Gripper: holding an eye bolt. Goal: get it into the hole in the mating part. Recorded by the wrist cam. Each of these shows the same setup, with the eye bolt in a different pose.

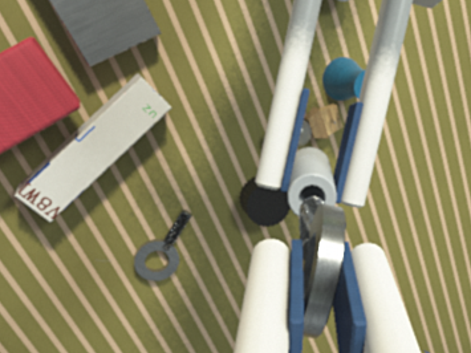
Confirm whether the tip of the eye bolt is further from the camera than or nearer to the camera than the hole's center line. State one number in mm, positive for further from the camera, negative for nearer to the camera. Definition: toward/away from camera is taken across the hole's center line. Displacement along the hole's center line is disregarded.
0
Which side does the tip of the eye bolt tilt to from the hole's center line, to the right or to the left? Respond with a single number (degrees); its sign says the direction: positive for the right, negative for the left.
0
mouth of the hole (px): (312, 197)

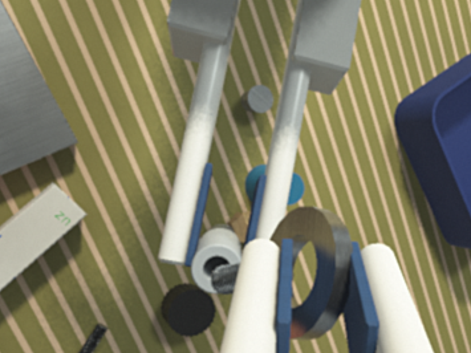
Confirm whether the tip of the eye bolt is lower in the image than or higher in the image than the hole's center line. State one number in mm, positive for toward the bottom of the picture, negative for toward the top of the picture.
1
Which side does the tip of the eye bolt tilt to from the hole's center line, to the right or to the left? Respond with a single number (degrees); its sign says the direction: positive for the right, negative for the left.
-28
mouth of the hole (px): (217, 269)

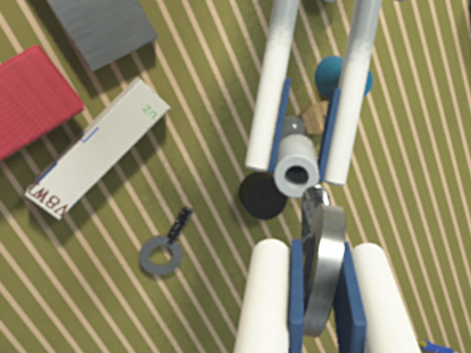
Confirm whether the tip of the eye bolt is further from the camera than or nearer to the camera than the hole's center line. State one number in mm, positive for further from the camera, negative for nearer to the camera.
-2
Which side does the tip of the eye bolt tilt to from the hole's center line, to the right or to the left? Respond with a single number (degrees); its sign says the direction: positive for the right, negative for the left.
1
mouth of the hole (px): (296, 177)

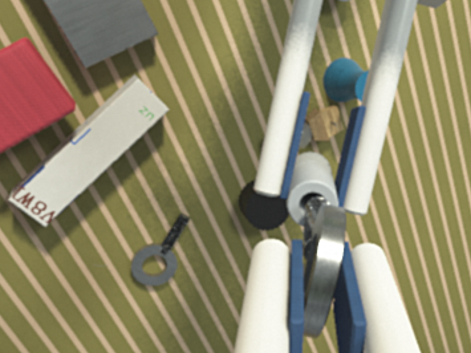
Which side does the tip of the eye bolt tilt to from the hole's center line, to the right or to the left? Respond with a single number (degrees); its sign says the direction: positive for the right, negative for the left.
2
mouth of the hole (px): (312, 205)

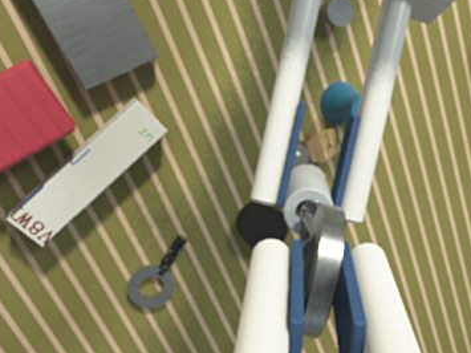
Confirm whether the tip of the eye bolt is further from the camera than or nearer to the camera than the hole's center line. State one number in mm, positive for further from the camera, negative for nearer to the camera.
-1
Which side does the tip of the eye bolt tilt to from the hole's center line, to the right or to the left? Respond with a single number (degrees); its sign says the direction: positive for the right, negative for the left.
0
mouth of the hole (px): (308, 213)

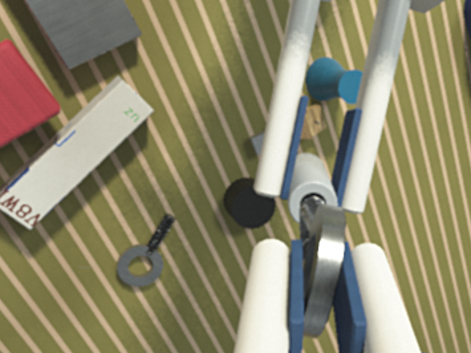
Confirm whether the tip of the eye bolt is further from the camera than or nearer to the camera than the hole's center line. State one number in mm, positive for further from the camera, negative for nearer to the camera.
-2
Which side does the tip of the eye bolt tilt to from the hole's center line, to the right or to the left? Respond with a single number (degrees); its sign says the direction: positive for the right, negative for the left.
3
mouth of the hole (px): (313, 205)
